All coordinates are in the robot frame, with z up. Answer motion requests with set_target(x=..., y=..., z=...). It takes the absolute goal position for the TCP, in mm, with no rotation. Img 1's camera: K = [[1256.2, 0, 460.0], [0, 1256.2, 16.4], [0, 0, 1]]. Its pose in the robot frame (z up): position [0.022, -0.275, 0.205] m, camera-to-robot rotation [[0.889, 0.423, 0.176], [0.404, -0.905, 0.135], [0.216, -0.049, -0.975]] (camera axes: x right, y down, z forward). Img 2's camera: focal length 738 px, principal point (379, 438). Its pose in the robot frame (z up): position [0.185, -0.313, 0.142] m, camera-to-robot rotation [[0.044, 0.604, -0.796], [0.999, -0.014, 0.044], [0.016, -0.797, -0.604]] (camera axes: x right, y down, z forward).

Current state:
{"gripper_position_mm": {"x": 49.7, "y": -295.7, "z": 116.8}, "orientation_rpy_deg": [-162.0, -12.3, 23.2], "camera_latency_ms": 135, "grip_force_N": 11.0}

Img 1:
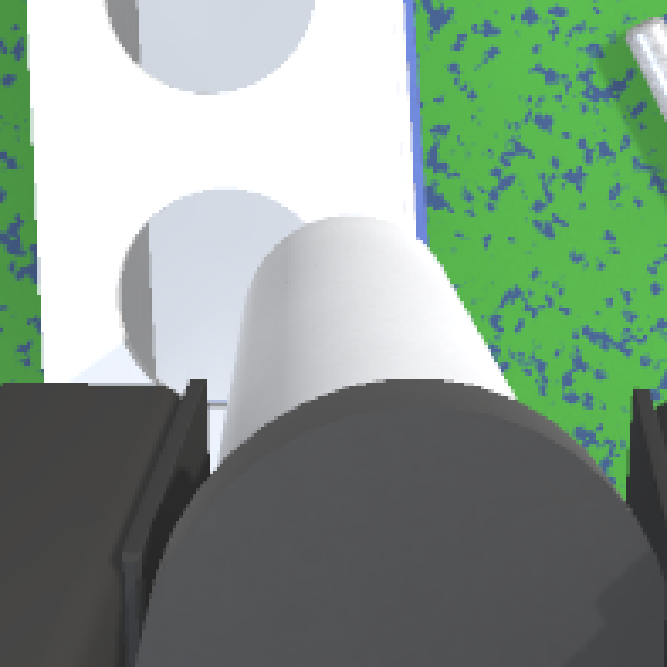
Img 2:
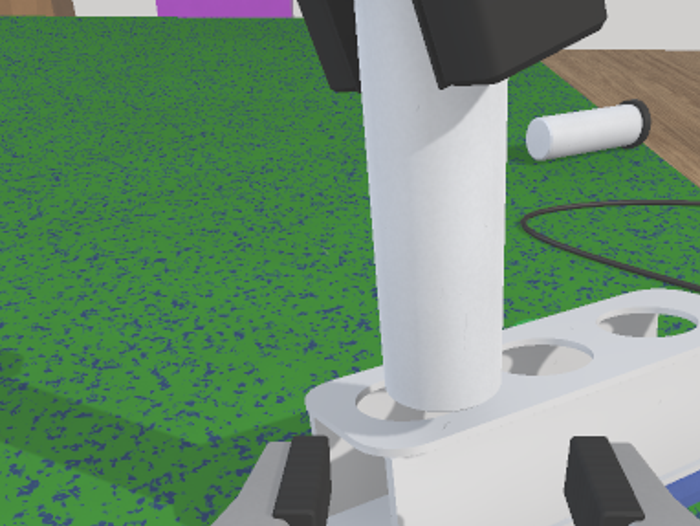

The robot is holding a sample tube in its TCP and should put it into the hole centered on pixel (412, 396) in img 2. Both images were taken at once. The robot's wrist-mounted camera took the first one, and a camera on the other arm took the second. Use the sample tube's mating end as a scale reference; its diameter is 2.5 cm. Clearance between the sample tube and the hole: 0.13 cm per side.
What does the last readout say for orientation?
[-162.0, -12.3, 23.2]
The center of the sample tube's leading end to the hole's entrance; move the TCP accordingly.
set_target(x=36.4, y=-300.8, z=104.9)
